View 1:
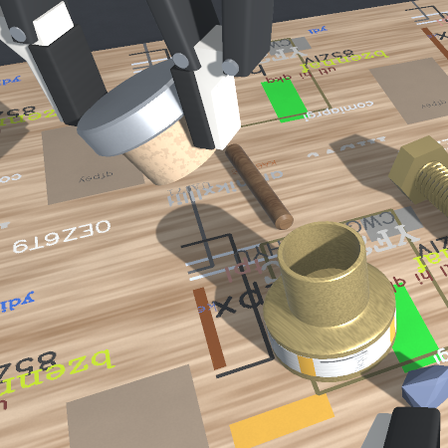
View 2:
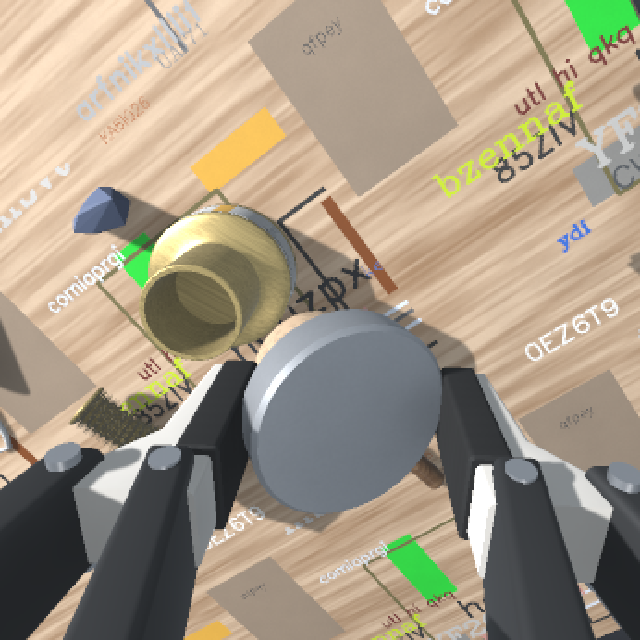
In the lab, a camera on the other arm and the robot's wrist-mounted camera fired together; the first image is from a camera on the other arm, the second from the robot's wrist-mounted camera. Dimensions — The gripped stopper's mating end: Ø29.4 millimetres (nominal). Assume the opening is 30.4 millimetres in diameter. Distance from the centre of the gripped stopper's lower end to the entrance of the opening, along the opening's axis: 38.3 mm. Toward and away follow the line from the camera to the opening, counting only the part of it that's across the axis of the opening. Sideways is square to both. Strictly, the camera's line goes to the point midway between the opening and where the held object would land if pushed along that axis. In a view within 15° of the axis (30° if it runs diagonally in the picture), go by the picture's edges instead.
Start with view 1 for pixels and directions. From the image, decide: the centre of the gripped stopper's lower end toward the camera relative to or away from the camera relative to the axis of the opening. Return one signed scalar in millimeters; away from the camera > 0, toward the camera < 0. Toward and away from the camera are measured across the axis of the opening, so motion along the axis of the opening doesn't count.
19
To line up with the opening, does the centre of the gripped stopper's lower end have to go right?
yes
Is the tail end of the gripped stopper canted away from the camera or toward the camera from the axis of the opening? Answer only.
away
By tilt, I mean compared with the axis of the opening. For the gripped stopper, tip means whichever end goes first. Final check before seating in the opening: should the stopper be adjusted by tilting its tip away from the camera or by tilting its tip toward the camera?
It should be adjusted by tilting its tip 13° away from the camera.
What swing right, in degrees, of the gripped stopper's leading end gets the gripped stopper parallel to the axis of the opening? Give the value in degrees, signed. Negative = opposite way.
-23
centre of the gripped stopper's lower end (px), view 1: [185, 159]
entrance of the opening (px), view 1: [321, 249]
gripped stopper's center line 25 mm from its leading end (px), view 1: [135, 99]
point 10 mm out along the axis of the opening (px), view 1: [318, 231]
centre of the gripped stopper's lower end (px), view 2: [309, 363]
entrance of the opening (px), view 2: [190, 314]
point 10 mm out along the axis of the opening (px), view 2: [178, 327]
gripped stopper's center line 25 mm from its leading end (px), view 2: [352, 418]
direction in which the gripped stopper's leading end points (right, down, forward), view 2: [-0.42, -0.28, 0.86]
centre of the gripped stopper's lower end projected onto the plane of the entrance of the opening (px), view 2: [323, 305]
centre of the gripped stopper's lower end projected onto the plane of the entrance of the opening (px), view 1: [211, 238]
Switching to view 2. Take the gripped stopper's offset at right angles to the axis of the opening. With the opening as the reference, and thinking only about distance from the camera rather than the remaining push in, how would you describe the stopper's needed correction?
Further from the camera
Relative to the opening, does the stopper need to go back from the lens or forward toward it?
Back from the lens, 26 mm.
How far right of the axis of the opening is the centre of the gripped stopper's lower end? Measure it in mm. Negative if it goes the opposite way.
35
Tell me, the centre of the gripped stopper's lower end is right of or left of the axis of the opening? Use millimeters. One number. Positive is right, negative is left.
35
